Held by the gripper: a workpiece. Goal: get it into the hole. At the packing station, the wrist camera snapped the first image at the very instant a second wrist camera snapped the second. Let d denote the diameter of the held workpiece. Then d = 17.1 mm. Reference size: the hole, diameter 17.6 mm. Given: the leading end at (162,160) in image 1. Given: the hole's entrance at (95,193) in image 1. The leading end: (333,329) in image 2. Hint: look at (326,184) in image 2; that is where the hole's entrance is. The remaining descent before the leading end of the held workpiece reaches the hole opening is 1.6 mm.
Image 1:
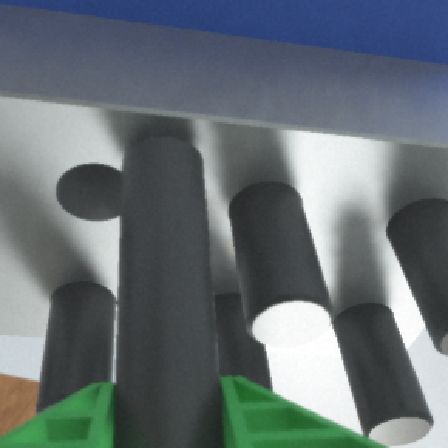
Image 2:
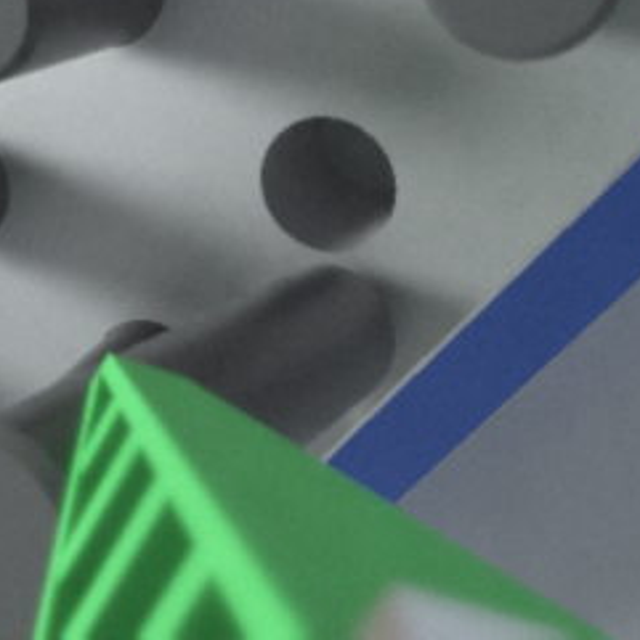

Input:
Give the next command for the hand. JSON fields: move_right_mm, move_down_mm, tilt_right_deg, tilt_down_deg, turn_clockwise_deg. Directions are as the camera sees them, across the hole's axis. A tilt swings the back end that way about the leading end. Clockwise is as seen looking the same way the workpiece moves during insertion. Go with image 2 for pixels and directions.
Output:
{"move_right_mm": -1.7, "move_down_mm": -18.2, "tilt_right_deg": 10, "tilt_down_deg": 6, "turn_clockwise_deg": 0}

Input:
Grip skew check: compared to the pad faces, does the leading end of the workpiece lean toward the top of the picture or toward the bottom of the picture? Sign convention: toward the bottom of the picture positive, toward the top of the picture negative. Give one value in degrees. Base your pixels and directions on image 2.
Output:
+1
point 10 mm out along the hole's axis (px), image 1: (92,225)
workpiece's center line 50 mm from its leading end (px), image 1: (168,403)
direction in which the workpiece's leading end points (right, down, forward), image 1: [-0.03, -0.79, 0.61]
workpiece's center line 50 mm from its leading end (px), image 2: (89,483)
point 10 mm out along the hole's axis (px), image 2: (304,207)
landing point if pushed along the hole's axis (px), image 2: (337,324)
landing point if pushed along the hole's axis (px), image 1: (162,155)

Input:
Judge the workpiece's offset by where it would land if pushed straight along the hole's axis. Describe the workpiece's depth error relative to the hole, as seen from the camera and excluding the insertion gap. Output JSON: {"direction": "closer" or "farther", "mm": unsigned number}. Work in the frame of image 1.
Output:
{"direction": "closer", "mm": 11.5}

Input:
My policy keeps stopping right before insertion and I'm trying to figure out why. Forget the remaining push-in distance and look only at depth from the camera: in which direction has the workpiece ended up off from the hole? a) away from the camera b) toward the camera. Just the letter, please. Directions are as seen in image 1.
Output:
b

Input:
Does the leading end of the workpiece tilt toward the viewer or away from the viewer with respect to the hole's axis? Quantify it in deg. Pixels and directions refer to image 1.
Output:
toward, 12°

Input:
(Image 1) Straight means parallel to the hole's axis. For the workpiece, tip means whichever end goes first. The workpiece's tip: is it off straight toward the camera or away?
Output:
Toward, by 12°.
